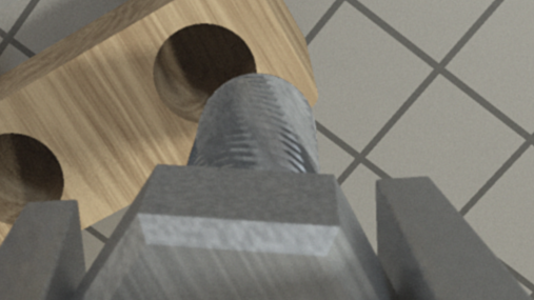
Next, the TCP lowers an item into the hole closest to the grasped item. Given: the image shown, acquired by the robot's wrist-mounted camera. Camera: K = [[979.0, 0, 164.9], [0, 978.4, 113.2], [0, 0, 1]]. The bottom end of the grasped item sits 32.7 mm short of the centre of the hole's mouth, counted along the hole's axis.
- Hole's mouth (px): [204, 74]
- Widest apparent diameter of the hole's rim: 104 px
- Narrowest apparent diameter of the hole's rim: 100 px
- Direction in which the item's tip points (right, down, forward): [0.12, -0.28, 0.95]
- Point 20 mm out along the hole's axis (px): [199, 102]
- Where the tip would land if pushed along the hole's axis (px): [257, 77]
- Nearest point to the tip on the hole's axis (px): [195, 123]
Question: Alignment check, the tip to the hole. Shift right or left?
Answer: Left
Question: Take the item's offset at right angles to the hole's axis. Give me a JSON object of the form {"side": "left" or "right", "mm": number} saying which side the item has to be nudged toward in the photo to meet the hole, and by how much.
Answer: {"side": "left", "mm": 10.6}
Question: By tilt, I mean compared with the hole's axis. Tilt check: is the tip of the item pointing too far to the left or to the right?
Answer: right
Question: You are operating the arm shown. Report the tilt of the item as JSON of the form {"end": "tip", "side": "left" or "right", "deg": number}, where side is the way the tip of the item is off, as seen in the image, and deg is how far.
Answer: {"end": "tip", "side": "right", "deg": 2}
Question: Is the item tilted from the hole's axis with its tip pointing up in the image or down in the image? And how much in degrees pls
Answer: Down, 1°
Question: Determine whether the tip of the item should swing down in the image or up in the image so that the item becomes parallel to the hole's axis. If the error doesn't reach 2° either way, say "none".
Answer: none
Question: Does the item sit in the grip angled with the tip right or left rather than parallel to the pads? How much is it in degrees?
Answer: Right, 5°
